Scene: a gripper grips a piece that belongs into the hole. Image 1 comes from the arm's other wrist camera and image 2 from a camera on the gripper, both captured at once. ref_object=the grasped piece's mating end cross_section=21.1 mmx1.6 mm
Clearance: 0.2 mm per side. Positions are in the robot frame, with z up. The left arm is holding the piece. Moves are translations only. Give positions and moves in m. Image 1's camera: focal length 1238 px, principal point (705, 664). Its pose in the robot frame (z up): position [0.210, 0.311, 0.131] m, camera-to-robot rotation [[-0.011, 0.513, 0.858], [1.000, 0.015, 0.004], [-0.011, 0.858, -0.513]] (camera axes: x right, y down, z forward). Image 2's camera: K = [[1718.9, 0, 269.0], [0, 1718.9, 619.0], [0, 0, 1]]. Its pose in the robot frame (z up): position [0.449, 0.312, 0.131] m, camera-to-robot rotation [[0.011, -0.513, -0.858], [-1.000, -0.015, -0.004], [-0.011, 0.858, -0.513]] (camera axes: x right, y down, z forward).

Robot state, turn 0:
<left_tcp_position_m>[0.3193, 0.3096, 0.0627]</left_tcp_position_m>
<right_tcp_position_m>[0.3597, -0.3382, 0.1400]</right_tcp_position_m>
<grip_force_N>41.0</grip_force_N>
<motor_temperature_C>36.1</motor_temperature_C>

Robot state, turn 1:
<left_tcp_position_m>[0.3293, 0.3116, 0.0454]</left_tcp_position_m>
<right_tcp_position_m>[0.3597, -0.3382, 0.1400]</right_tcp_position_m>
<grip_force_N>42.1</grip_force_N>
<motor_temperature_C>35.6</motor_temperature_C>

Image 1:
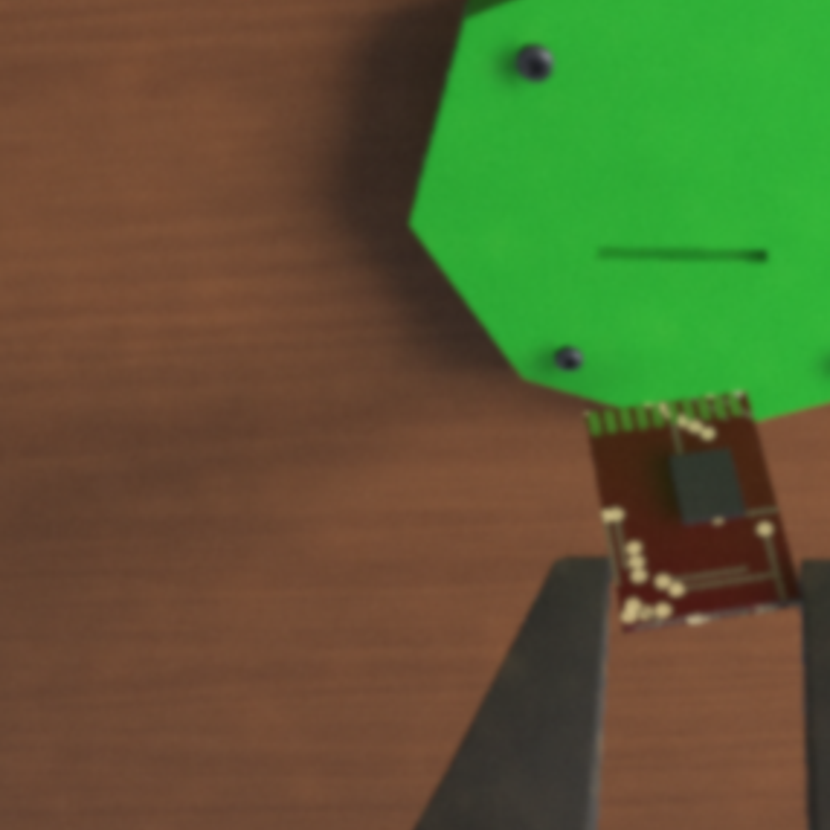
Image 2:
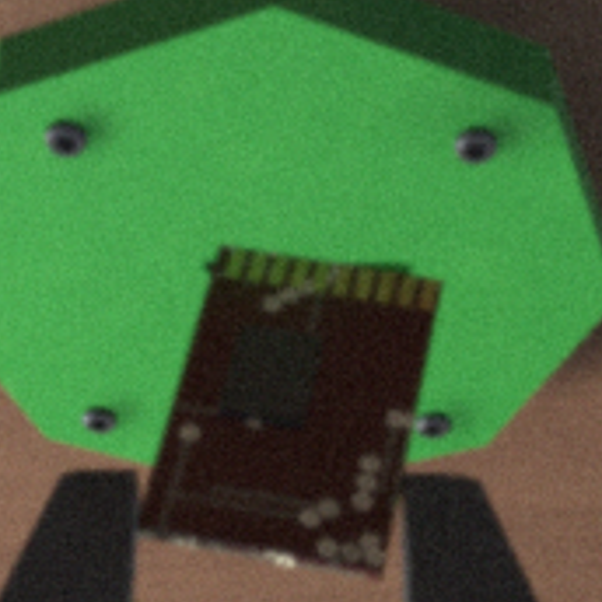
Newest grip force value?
42.1 N
